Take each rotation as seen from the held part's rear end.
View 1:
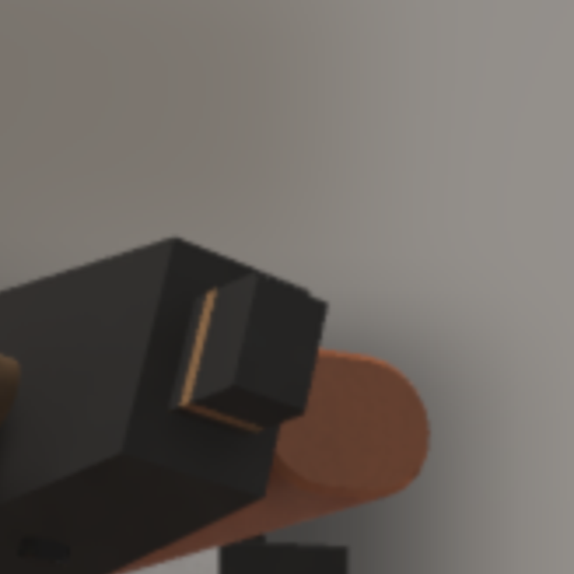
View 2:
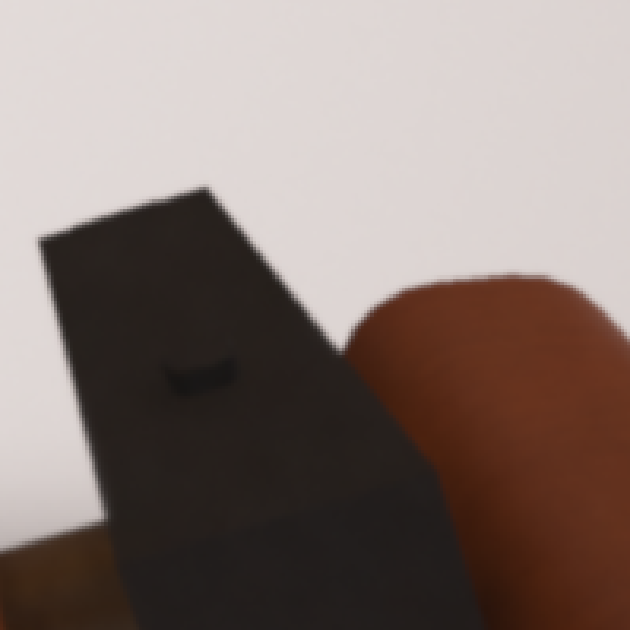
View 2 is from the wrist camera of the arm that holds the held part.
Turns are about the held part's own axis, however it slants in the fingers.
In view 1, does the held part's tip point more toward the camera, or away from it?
toward

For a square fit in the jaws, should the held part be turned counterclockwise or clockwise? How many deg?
13° clockwise

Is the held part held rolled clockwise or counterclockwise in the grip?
counterclockwise
